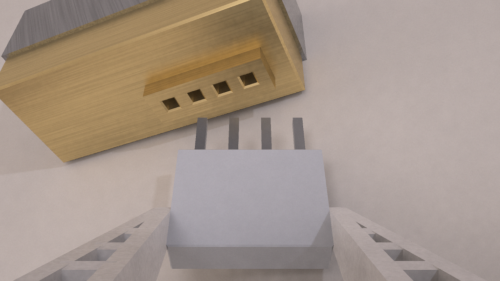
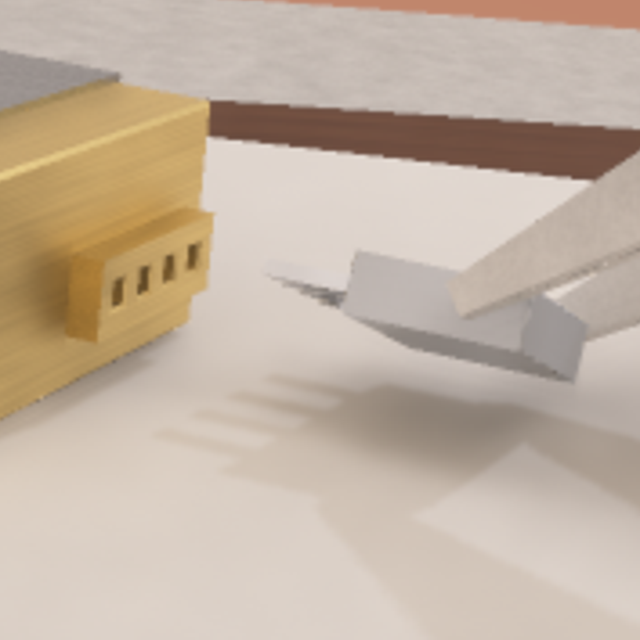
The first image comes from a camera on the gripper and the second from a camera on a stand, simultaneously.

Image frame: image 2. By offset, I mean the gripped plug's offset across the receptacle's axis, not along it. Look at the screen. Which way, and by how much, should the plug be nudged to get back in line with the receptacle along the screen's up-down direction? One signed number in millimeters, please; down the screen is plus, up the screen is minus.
+3.3 mm

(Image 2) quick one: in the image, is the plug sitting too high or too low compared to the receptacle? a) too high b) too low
a

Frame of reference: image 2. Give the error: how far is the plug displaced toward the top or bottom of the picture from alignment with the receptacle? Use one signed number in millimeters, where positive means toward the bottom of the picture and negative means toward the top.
-3.3 mm

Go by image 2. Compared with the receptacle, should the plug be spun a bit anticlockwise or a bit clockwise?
anticlockwise

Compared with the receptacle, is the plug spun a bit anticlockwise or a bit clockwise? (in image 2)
clockwise

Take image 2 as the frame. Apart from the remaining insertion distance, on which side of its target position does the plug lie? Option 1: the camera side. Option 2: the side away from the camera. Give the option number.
2

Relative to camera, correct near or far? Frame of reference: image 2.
Near
